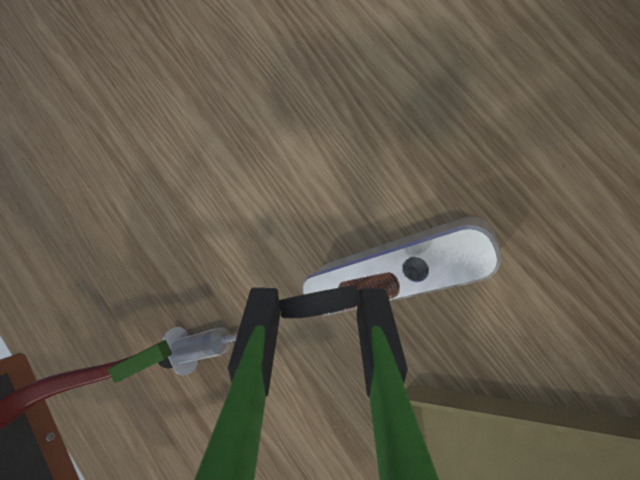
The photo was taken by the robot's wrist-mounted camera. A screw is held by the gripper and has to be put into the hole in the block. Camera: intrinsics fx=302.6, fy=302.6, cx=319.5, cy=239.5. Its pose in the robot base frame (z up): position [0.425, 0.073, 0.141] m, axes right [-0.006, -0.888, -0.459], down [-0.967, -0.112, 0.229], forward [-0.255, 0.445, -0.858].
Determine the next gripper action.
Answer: Tilt the screw's tail end 34° right, pivoting on its tip. Shift the screw 5.7 mm right and 2.2 mm up in the image. Then push it straight in.
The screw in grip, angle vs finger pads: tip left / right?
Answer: Right
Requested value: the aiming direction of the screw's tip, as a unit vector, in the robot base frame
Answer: [-0.02, -0.56, -0.83]
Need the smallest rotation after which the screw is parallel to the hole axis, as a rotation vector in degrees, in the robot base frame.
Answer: [34, -1, 0]
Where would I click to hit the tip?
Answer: (391, 284)
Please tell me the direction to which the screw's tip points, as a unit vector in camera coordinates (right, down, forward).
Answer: [0.88, -0.11, 0.47]
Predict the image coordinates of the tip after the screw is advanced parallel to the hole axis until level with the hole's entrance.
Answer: (400, 272)
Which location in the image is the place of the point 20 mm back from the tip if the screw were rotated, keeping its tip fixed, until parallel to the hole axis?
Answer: (375, 307)
